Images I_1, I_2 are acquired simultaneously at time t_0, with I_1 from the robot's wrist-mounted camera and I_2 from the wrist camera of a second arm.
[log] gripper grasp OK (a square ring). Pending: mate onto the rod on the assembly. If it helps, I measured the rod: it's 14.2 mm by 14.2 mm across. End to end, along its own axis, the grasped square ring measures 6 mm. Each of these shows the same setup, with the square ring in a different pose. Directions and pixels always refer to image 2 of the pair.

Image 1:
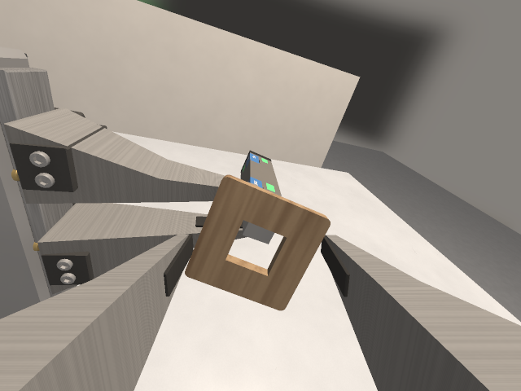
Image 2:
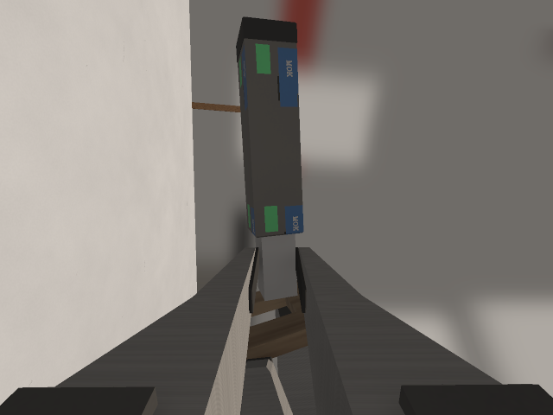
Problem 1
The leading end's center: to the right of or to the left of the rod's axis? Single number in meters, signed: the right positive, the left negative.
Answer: -0.0042

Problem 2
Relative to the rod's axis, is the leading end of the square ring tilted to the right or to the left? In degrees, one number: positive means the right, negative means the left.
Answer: -9

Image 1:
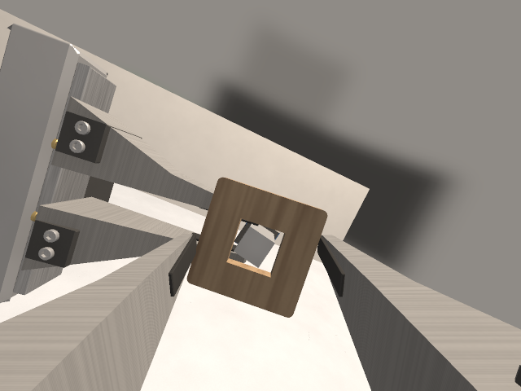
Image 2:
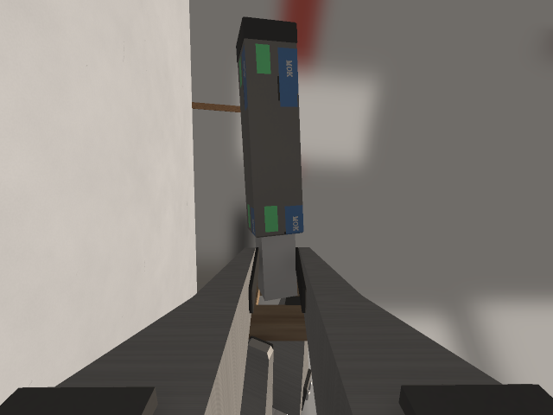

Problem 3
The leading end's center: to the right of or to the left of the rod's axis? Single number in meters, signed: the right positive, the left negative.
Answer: 0.0018

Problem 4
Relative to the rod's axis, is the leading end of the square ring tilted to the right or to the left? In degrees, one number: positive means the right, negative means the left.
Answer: 3

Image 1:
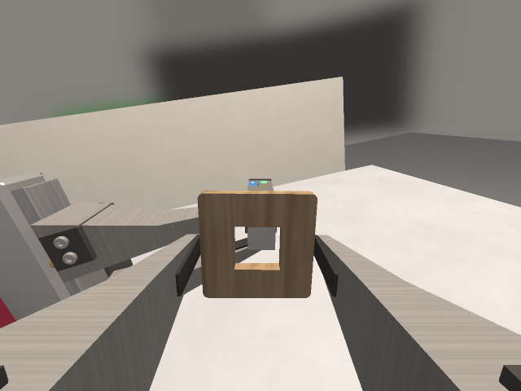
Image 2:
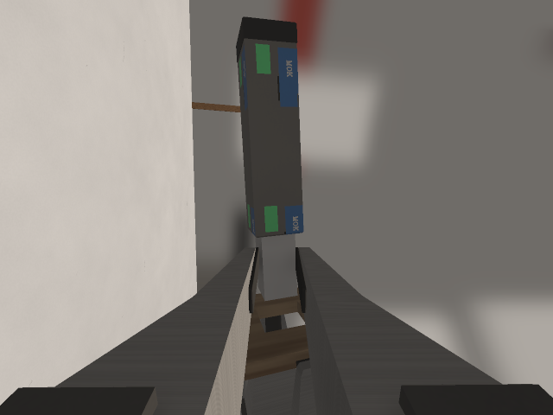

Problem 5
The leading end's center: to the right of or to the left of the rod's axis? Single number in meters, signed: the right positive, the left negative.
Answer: 0.0021

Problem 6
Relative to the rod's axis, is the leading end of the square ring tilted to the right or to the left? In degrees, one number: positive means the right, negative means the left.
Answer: 0

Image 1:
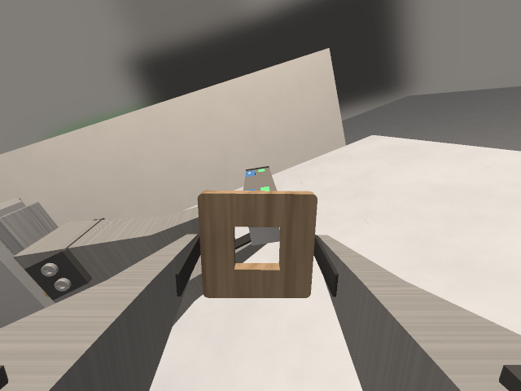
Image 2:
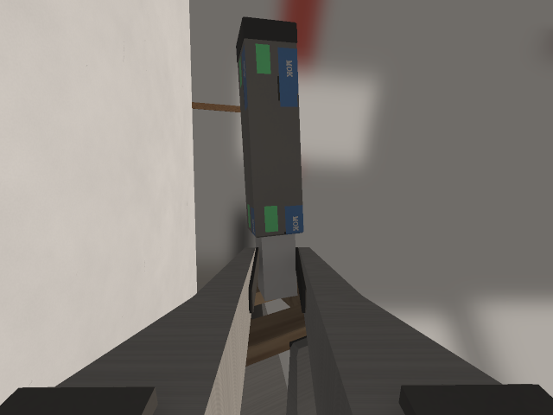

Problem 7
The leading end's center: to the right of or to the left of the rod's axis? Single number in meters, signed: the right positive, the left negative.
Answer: -0.0044

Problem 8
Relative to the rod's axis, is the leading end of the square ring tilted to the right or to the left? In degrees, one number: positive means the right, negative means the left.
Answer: -2
